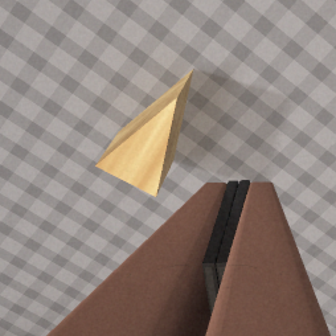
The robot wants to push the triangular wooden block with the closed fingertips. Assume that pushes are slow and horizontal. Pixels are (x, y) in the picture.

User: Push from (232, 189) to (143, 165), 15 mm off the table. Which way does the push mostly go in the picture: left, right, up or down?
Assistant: left

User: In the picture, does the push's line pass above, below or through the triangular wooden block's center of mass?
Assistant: Below it

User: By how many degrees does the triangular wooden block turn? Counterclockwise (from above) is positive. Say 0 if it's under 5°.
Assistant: -46
